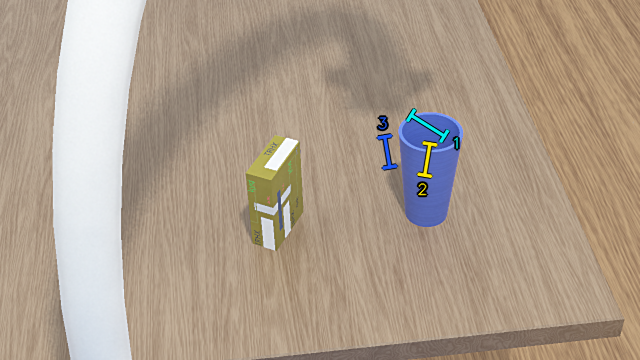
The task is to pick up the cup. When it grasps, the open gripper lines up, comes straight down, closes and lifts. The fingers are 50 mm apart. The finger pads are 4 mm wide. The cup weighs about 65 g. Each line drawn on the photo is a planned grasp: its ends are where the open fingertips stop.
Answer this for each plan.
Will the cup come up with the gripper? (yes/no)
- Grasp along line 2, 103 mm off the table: yes
